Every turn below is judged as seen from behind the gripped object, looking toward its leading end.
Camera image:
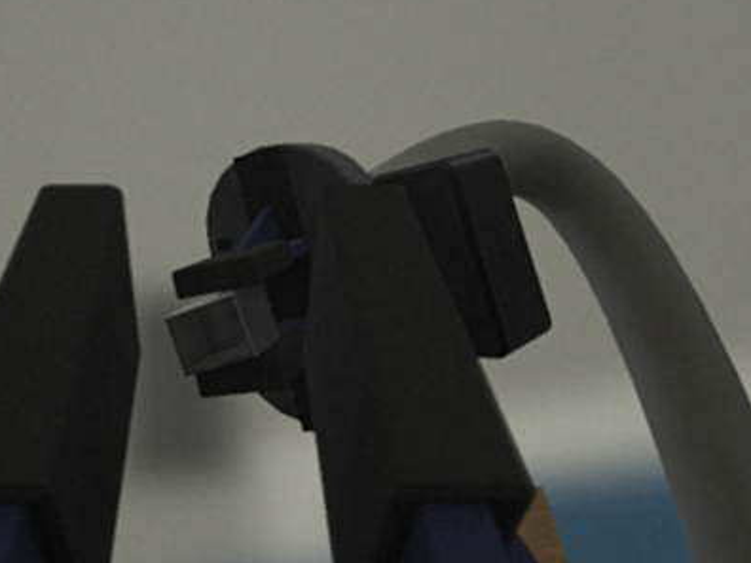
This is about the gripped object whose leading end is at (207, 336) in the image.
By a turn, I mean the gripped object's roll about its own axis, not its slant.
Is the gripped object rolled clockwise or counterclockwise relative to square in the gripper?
clockwise
